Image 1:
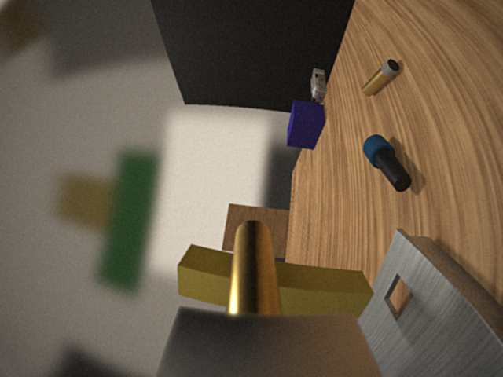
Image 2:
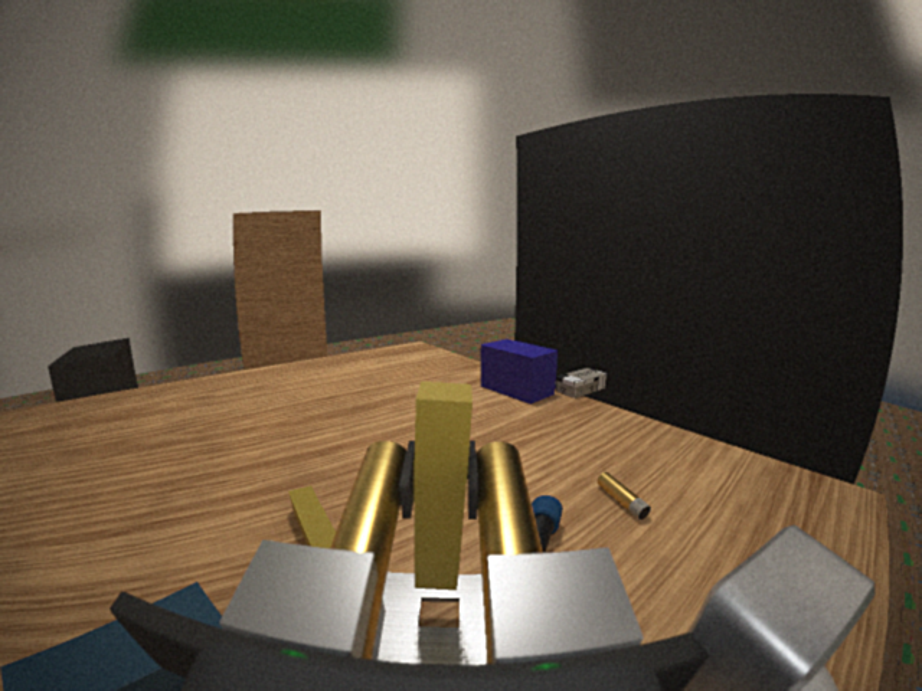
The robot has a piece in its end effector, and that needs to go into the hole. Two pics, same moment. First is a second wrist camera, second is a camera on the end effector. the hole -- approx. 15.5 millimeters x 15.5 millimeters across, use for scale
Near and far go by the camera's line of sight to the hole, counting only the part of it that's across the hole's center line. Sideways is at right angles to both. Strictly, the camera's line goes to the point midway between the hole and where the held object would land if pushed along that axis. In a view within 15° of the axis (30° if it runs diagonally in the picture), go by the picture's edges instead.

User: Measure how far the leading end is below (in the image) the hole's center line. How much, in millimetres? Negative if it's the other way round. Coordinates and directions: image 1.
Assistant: -2

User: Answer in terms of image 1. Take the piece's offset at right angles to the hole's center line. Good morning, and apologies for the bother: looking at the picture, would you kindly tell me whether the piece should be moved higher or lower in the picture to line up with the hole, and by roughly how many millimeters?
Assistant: Lower, by 2 mm

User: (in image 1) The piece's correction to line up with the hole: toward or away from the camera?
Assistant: Toward

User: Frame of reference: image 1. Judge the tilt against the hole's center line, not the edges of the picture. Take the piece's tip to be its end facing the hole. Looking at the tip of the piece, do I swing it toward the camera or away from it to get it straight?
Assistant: Toward

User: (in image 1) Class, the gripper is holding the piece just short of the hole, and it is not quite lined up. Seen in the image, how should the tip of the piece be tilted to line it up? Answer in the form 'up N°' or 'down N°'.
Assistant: up 3°

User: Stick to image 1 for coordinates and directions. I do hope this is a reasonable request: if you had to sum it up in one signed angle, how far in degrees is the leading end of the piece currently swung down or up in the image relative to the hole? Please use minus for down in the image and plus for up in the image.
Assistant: -3°
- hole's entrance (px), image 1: (397,297)
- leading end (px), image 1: (360,294)
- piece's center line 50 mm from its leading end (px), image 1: (238,281)
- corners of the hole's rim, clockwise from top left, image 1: (397,272), (413,295), (396,322), (383,298)
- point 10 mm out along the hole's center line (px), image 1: (379,299)
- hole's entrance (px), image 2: (439,611)
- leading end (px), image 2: (436,575)
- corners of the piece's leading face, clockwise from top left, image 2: (418,560), (457,562), (457,590), (414,588)
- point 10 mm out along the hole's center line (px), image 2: (438,595)
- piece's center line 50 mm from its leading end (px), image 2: (441,458)
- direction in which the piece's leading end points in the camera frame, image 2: [-0.06, 0.97, 0.22]
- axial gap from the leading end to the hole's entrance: 18 mm
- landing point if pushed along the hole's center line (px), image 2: (438,604)
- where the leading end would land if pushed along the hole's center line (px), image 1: (393,293)

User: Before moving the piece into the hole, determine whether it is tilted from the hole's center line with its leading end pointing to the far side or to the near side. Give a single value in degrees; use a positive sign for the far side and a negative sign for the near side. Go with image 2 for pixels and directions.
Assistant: 0

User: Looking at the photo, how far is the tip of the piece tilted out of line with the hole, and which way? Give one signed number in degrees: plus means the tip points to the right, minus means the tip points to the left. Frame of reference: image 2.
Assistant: -3°

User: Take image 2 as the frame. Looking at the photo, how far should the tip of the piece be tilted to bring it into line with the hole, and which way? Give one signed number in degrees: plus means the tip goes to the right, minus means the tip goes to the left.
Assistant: 3°
